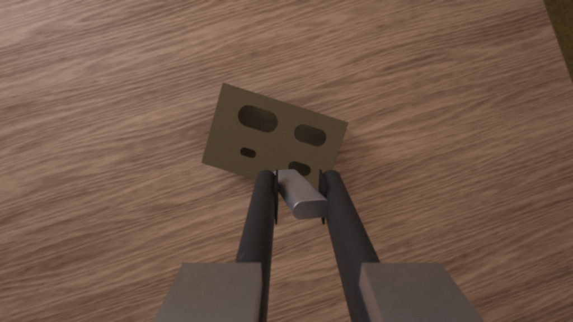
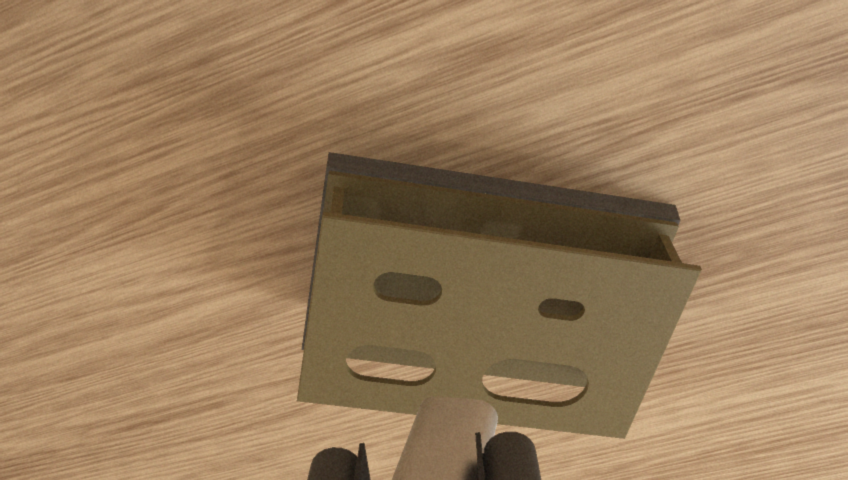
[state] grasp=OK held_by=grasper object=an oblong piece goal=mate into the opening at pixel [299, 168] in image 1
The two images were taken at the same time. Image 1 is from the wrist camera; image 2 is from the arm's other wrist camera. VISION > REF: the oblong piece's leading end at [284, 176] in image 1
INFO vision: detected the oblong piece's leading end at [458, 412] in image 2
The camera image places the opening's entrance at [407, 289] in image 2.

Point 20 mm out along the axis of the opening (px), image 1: [300, 173]
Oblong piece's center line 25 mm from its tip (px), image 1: [295, 189]
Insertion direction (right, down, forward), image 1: [0.02, -0.14, 0.99]
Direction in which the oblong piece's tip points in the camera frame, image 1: [-0.24, -0.23, 0.94]
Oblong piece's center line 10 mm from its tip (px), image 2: [449, 443]
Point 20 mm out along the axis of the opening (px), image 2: [408, 337]
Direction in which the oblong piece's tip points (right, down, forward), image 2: [0.24, -0.48, 0.84]
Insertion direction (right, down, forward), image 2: [-0.03, -0.55, 0.83]
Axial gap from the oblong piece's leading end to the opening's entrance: 45 mm
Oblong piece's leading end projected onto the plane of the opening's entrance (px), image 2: [448, 293]
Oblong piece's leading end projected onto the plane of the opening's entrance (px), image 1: [286, 165]
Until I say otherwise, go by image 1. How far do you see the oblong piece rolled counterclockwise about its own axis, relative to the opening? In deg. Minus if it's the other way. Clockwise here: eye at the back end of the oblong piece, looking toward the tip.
17
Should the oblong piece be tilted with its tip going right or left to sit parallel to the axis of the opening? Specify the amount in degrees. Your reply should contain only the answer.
15° right
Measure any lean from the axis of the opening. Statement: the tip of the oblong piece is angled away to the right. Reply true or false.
false
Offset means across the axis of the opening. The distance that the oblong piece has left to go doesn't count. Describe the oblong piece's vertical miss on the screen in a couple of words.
Too far up
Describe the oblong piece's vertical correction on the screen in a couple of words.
Move it down
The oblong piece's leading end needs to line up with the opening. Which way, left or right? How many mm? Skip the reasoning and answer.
11 mm right
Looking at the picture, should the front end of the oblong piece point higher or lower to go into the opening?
lower
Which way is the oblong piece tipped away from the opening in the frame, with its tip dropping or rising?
rising
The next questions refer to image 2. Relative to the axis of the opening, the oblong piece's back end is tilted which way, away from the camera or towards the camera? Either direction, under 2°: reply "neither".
Towards
